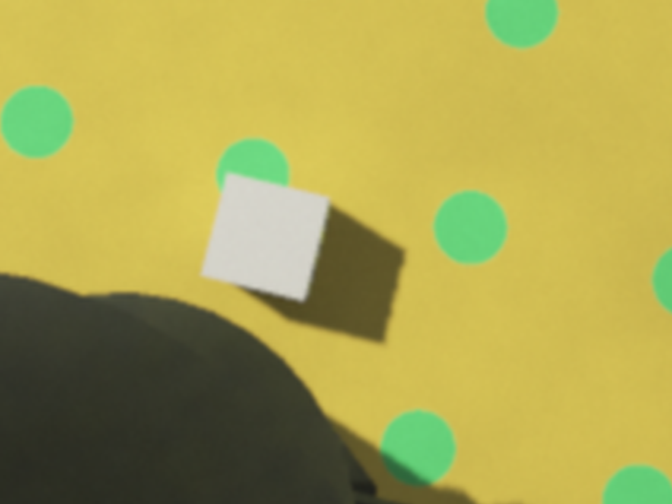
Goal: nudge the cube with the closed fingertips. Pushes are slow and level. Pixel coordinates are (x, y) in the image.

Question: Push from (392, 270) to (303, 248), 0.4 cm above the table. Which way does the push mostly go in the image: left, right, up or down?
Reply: left

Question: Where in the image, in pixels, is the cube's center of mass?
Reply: (269, 237)

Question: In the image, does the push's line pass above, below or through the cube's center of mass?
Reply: Through it

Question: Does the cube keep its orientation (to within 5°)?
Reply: Yes.
